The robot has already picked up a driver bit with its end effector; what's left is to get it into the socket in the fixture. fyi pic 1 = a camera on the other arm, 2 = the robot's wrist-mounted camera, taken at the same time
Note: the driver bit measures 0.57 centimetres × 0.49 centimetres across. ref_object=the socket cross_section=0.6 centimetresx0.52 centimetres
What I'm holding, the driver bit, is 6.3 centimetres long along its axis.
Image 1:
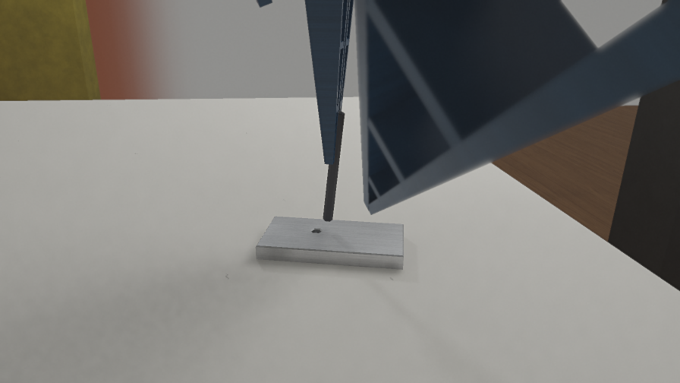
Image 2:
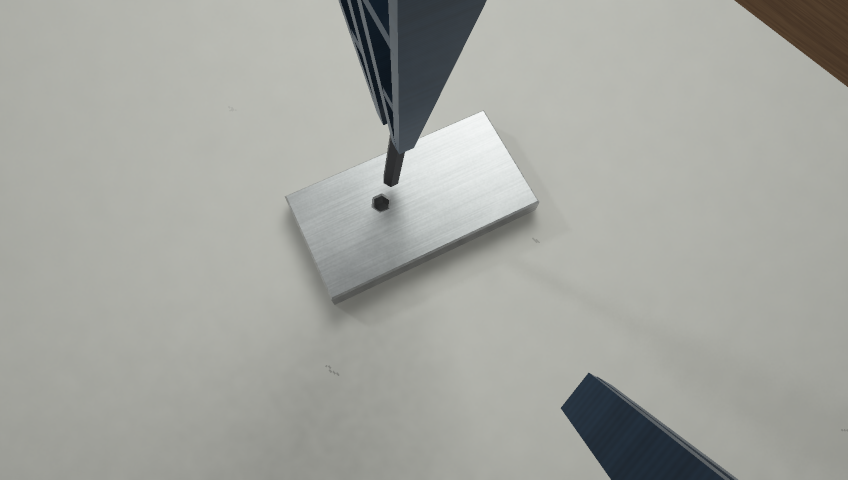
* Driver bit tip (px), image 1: (327, 219)
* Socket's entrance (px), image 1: (316, 230)
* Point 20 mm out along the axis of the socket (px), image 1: (316, 197)
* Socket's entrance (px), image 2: (381, 202)
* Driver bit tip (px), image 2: (390, 179)
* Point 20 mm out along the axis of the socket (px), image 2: (377, 178)
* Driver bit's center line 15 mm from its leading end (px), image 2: (394, 160)
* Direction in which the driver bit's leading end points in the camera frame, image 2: [-0.13, 0.31, 0.94]
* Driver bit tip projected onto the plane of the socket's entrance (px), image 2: (391, 186)
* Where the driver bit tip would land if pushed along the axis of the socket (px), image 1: (327, 228)
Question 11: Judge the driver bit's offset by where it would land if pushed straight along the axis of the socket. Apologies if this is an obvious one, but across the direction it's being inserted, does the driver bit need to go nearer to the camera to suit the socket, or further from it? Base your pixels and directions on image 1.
nearer
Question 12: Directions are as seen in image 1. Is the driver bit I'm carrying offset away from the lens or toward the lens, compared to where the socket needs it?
It's offset away from the lens.
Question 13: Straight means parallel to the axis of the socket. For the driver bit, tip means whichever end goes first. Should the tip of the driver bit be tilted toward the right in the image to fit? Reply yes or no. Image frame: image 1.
yes
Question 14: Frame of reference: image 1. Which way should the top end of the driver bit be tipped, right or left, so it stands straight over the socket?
It should be tipped left.
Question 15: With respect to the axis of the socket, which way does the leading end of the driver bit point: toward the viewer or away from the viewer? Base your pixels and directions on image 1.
Away
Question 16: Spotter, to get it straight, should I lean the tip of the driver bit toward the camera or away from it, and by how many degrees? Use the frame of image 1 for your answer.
Toward the camera, 4.8°
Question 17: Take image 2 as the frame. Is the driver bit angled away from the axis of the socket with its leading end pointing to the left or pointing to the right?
Left
